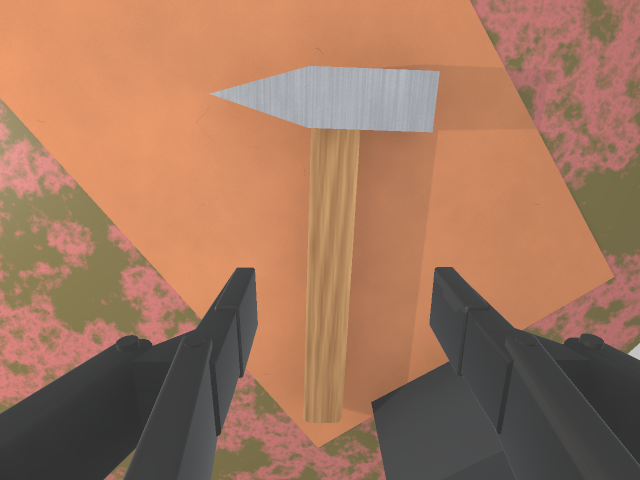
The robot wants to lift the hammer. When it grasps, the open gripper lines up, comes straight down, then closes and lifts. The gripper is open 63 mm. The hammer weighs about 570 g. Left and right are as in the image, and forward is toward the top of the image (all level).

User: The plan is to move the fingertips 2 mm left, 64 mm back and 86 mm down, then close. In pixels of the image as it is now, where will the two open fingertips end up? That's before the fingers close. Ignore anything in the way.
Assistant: [278, 330] and [379, 330]

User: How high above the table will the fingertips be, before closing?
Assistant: 12 mm

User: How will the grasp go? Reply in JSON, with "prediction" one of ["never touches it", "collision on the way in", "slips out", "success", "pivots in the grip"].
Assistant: {"prediction": "pivots in the grip"}
